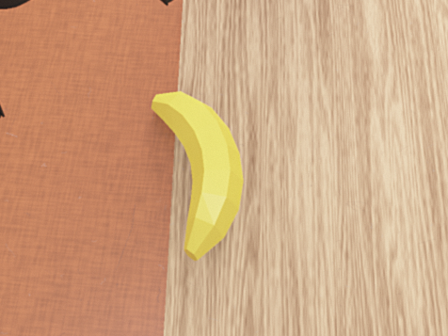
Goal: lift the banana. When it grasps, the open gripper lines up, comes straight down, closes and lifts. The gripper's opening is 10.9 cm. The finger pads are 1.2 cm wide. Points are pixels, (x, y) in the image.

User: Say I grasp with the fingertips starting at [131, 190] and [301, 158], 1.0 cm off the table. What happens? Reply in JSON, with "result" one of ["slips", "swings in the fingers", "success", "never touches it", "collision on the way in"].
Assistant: {"result": "success"}
